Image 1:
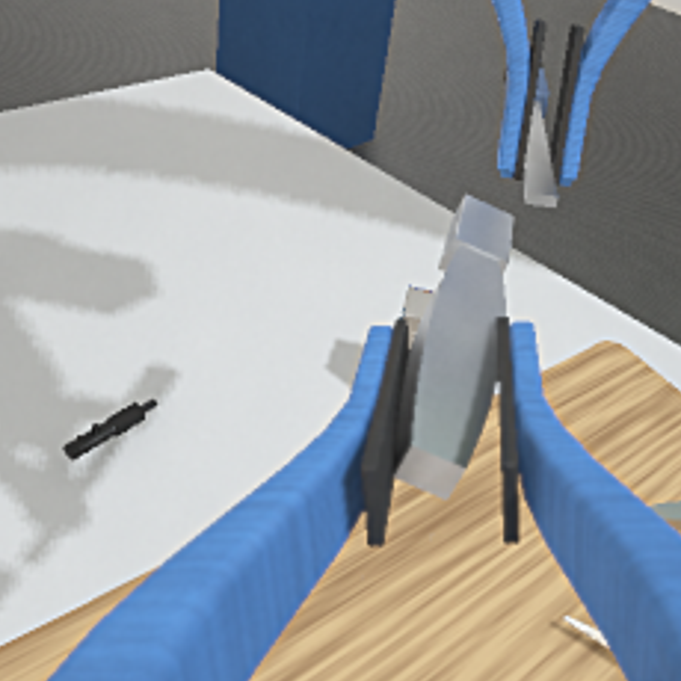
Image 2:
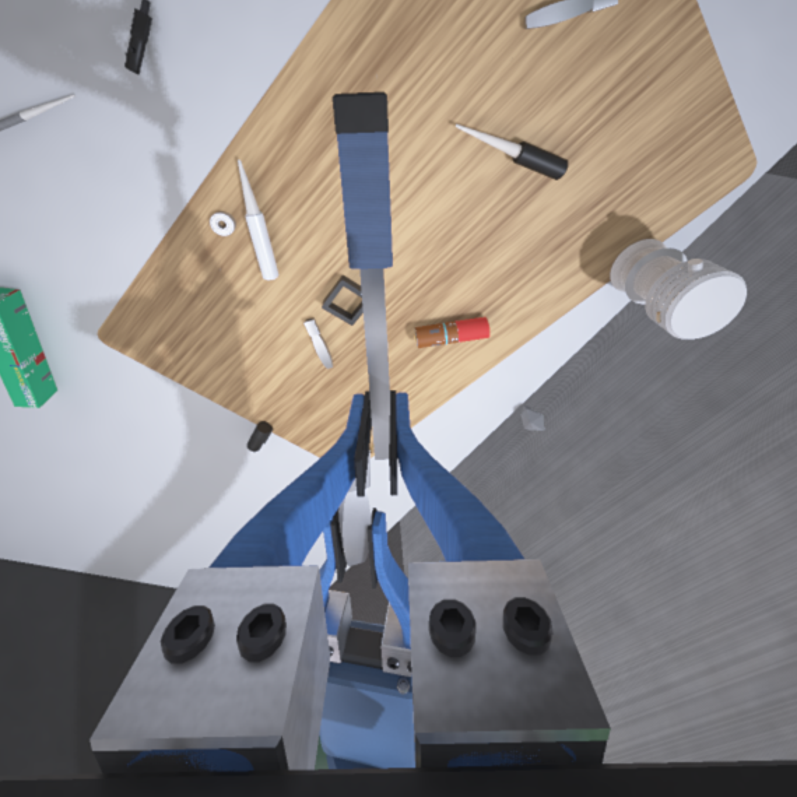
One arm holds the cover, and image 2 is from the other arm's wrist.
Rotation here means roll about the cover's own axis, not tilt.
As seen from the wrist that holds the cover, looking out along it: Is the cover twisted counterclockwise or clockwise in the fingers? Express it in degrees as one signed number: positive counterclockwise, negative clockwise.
-26.8
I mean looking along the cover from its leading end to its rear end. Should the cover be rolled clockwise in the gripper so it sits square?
yes
